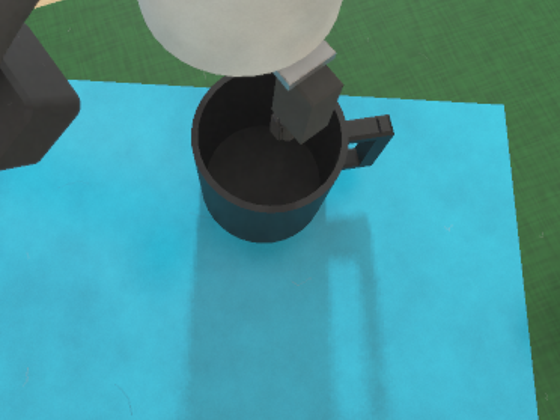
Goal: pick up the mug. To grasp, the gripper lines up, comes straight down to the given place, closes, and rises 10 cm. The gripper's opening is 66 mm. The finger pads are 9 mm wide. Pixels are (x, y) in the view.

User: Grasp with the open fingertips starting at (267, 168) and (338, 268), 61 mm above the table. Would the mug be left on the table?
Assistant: No.
